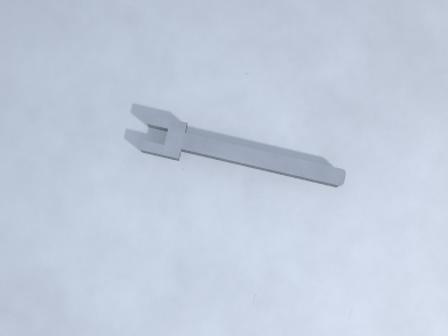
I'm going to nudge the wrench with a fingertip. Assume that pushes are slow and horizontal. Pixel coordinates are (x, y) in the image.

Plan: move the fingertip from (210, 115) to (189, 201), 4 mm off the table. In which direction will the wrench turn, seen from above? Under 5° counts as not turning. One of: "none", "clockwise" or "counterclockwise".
counterclockwise
